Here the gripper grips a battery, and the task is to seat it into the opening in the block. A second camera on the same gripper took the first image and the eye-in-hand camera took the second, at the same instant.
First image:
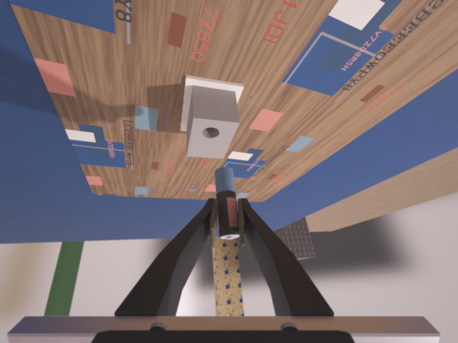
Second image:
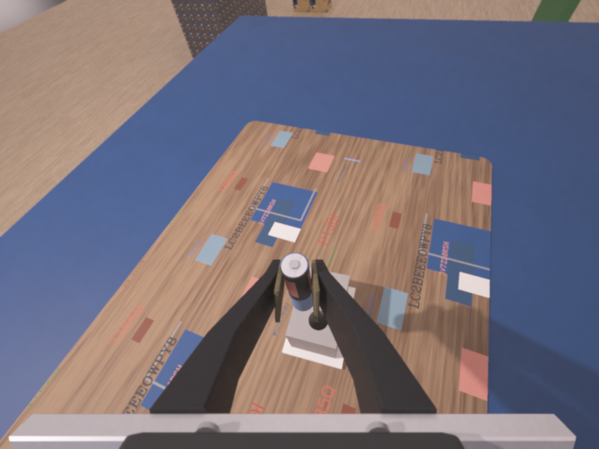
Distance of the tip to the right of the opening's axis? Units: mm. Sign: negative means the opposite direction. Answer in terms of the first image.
8.1
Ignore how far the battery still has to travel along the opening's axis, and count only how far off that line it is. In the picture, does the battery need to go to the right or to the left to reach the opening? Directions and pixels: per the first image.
It needs to go to the left.
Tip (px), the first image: [223, 171]
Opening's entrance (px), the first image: [210, 132]
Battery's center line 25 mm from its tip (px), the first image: [226, 201]
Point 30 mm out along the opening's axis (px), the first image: [212, 164]
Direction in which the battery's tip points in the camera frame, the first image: [-0.10, -0.88, 0.46]
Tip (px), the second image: [303, 300]
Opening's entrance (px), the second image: [318, 320]
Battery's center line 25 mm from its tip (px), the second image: [299, 285]
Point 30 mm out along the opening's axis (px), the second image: [316, 306]
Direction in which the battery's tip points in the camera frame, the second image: [0.10, 0.56, 0.82]
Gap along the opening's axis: 36.0 mm
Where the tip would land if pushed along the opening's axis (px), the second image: [307, 317]
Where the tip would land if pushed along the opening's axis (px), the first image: [220, 133]
